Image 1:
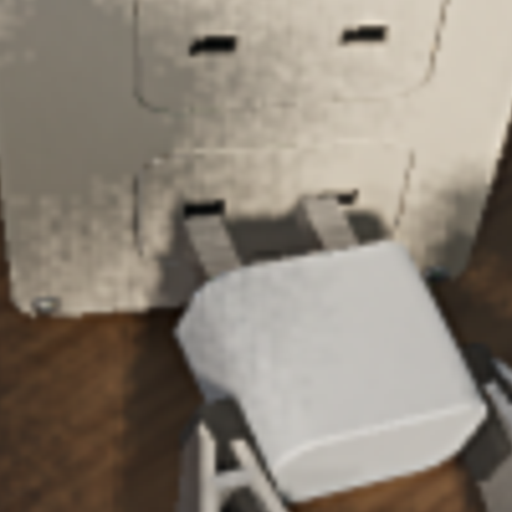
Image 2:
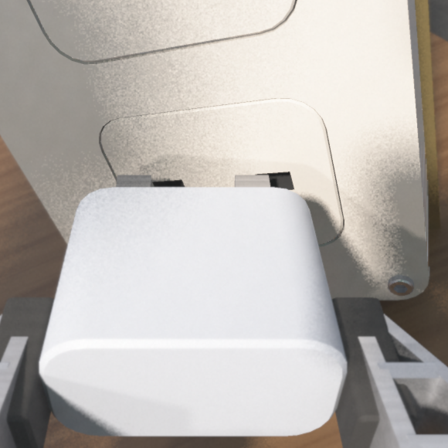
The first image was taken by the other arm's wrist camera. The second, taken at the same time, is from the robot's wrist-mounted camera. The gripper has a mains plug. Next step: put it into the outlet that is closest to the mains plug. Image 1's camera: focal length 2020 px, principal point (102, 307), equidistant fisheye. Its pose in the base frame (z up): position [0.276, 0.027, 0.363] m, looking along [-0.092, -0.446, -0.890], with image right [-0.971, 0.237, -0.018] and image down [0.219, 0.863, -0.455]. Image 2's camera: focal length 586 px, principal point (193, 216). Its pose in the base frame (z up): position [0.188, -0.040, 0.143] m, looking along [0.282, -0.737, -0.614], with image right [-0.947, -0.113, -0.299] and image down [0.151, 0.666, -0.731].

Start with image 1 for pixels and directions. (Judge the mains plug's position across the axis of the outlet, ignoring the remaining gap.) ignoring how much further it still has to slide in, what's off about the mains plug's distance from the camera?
it's too close

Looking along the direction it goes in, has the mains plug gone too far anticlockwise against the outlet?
No

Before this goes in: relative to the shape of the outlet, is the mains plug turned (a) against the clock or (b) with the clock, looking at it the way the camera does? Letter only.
b

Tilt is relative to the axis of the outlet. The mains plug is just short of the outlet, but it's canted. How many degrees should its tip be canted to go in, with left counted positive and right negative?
-16.0°

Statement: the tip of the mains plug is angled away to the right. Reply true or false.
false

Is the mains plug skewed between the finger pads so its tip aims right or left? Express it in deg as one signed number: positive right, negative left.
0.0
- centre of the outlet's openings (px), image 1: (271, 203)
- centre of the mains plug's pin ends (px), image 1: (255, 212)
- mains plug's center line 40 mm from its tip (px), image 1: (354, 422)
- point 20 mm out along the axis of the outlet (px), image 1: (286, 311)
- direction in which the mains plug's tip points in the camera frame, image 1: [-0.35, -0.83, 0.44]
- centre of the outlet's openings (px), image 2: (220, 185)
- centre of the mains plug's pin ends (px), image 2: (193, 182)
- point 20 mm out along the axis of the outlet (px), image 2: (194, 259)
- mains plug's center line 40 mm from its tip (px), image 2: (193, 354)
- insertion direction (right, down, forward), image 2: [0.26, -0.68, 0.68]
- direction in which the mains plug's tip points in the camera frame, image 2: [0.00, -0.64, 0.77]
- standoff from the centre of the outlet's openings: 3.9 mm
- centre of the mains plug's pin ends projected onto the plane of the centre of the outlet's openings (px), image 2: (198, 169)
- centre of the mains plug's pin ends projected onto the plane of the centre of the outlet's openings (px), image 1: (252, 191)

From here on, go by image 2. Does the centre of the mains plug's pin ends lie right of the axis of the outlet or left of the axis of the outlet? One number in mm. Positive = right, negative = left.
-5.2

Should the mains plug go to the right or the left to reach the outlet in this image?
The right

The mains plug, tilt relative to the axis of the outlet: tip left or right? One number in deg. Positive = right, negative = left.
-13.3
